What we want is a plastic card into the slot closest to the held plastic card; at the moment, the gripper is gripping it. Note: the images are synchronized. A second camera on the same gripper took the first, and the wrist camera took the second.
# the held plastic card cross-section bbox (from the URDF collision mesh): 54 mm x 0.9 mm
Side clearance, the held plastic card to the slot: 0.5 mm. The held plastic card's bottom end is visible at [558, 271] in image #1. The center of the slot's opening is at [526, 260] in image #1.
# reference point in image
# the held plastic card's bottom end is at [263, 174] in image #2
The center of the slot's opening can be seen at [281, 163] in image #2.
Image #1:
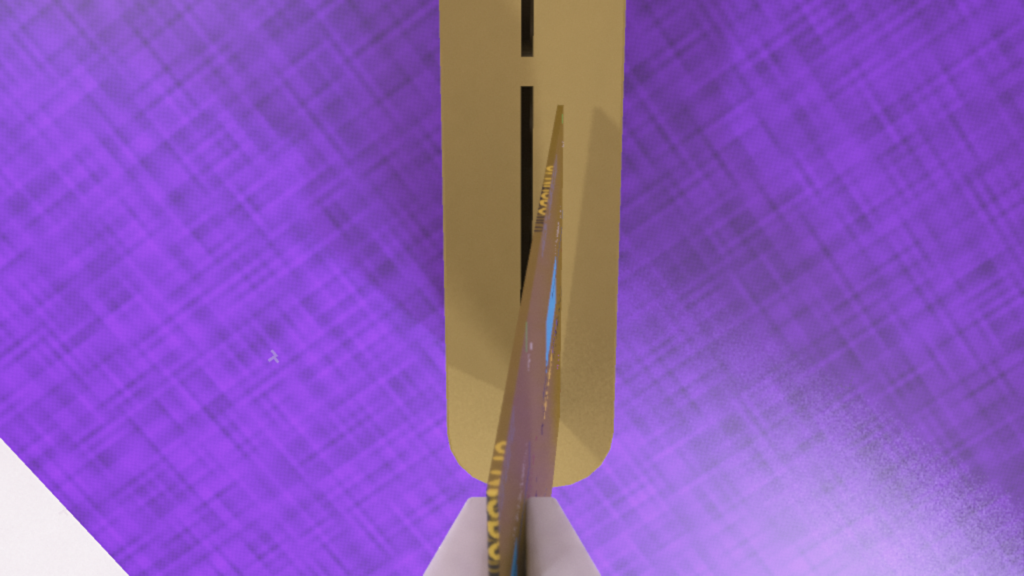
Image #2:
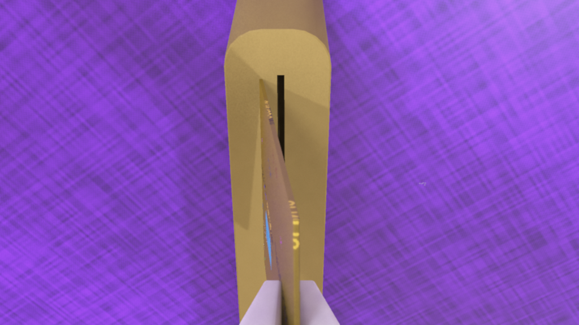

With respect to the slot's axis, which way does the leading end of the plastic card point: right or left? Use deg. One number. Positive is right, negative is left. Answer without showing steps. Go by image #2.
-5
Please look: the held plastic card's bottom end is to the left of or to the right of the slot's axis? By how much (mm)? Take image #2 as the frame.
left, 5 mm
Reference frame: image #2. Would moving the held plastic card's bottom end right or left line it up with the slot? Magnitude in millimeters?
right, 5 mm
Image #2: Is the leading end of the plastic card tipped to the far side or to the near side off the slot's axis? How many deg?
far side, 13 degrees
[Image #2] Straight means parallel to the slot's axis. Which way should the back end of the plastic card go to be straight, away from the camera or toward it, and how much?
Away from the camera, 13 degrees.
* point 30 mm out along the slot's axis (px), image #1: [529, 319]
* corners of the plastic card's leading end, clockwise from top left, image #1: [557, 113], [563, 113], [560, 408], [554, 407]
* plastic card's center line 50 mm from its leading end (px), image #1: [531, 475]
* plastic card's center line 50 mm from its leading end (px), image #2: [278, 263]
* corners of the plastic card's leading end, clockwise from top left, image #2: [259, 84], [262, 84], [267, 256], [264, 256]
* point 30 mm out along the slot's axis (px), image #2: [280, 229]
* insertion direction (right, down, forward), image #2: [0.00, -0.54, 0.84]
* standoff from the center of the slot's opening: 6 mm
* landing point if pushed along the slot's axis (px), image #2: [264, 162]
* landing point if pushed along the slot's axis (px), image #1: [557, 261]
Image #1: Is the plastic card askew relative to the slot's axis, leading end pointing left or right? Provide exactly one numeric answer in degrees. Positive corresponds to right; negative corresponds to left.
7
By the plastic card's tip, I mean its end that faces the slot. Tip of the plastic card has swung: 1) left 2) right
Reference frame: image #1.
2
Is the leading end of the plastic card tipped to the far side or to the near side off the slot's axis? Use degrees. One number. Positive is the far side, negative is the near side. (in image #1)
-12
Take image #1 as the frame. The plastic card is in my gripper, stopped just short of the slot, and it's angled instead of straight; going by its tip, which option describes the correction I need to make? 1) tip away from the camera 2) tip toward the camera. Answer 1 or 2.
1
